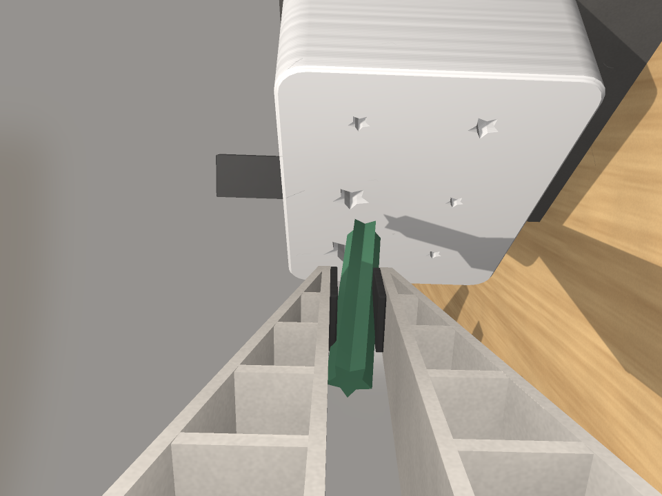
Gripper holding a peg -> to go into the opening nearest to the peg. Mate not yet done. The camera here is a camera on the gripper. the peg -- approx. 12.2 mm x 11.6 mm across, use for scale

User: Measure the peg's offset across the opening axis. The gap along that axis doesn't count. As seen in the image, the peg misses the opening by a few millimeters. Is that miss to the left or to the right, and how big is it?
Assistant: To the right, 4.7 mm
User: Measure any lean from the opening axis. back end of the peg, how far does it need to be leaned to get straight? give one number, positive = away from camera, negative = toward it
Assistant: +25°
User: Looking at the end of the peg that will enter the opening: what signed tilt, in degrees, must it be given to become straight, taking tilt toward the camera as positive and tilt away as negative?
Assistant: 25°
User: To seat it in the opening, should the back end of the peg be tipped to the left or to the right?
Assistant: right
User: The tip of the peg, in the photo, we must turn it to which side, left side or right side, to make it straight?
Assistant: left
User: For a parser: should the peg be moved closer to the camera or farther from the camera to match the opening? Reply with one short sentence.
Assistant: It should be moved closer to the camera.
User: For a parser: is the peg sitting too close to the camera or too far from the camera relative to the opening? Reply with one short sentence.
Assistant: It is too far from the camera.
